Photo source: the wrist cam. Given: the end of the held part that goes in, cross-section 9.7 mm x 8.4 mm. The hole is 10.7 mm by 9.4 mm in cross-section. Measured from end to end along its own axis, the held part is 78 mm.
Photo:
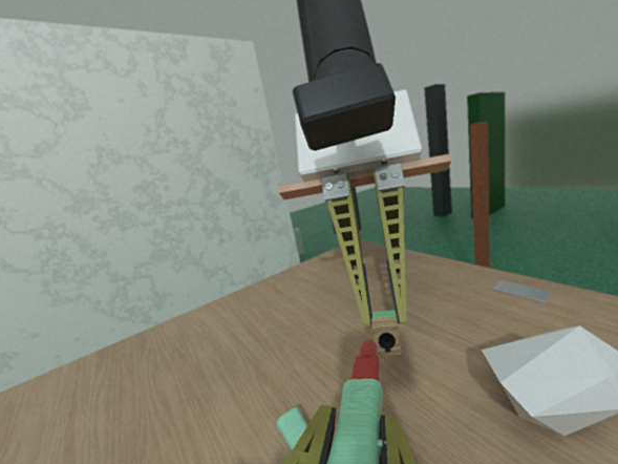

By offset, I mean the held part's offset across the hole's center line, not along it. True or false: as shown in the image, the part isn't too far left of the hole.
False
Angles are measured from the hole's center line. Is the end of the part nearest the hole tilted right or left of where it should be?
right
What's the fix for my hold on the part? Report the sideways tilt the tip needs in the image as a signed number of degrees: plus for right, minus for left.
-2°
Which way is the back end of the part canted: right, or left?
It's canted left.
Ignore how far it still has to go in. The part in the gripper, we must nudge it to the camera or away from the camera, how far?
Away from the camera, 2.1 mm.
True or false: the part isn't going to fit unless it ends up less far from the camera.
False
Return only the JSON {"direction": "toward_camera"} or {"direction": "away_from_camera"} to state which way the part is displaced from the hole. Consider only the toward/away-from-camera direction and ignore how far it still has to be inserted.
{"direction": "toward_camera"}
